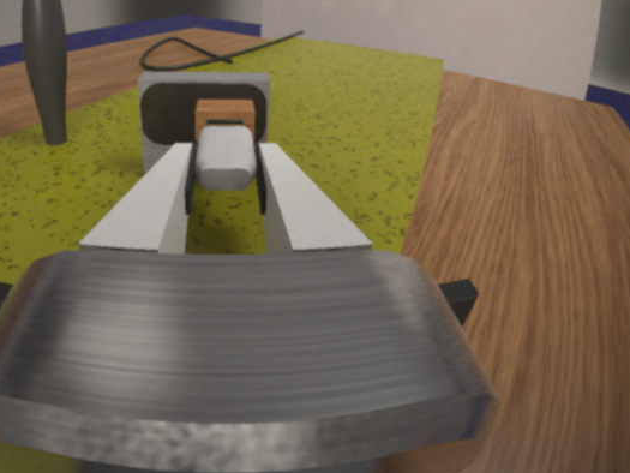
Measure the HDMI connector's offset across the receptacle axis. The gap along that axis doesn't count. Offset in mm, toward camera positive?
1 mm
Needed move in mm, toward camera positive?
-1 mm
